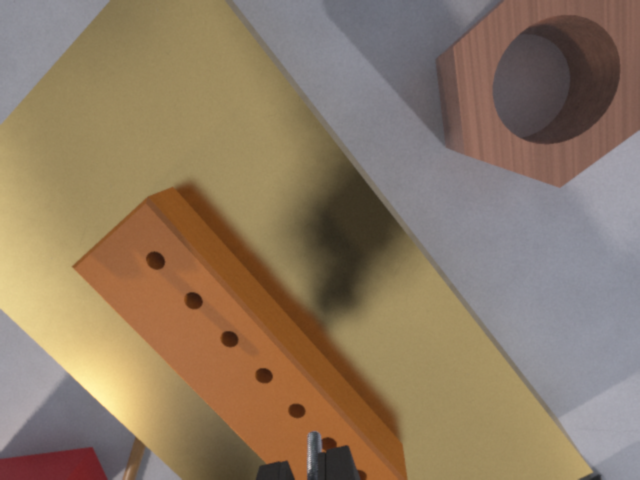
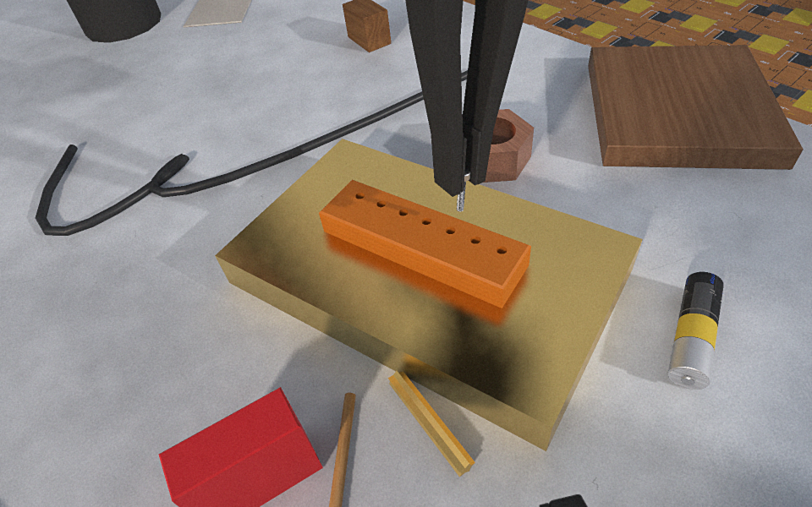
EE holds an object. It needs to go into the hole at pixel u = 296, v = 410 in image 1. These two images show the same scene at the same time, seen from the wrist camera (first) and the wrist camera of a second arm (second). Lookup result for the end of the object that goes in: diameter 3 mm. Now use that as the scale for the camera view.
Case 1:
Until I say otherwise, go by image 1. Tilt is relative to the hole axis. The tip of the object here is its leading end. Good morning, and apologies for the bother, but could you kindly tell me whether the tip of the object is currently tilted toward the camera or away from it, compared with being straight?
Away

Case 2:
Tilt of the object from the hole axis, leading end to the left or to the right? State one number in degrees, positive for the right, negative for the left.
-6

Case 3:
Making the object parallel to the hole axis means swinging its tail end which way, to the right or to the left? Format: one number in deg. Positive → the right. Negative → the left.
-6

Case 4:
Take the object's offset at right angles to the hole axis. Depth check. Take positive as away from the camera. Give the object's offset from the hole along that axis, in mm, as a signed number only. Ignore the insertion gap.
-2.1

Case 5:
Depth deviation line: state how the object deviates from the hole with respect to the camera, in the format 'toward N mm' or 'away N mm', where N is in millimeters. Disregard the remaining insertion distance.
toward 2.1 mm
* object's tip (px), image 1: (314,436)
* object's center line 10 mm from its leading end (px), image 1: (314,474)
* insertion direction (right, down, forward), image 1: [0.08, -0.29, 0.95]
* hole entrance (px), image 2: (450,230)
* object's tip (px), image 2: (459,209)
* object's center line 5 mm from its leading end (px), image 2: (460,200)
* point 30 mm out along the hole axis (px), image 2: (448,176)
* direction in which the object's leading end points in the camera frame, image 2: [0.00, 0.71, 0.70]
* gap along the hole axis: 9.1 mm
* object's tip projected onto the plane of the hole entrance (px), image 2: (460,225)
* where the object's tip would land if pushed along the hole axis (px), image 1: (318,407)

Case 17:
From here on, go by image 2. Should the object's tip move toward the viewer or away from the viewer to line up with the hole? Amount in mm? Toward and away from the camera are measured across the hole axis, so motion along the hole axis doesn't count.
3.0 mm toward

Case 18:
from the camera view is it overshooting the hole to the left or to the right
to the right

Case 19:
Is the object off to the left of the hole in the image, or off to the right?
It's off to the right.
